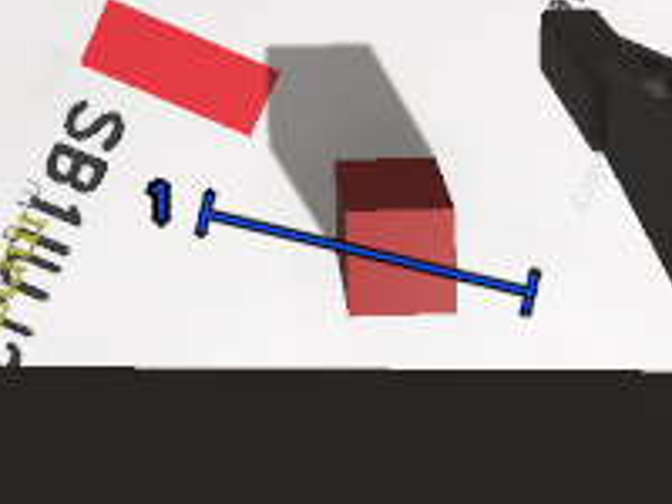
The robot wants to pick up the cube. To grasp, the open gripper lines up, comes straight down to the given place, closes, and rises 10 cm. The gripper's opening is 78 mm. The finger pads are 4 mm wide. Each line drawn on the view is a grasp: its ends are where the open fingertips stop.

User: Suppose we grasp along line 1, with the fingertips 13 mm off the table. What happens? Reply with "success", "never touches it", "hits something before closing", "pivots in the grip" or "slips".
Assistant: success
